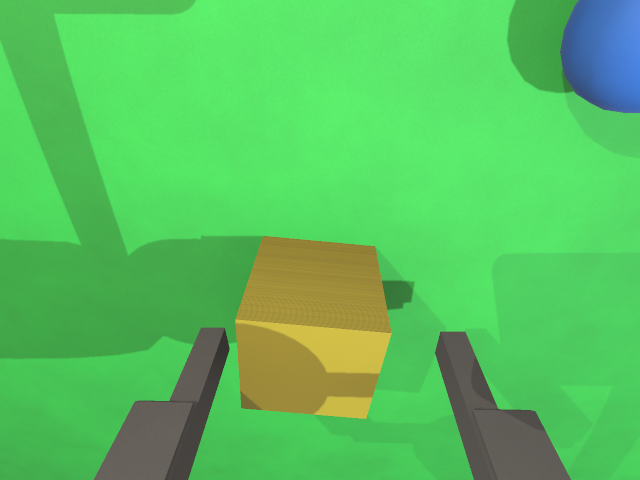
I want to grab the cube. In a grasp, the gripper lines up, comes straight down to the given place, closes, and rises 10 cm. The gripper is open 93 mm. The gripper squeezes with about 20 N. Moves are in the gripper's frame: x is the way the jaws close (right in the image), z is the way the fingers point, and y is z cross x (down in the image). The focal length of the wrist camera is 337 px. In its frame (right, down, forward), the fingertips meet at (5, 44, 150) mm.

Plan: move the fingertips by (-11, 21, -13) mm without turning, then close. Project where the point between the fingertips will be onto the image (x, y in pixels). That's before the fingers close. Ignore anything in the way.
(305, 393)

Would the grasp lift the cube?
Yes

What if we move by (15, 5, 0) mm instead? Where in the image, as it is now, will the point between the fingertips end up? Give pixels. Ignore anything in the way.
(363, 347)

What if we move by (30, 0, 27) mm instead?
(391, 298)
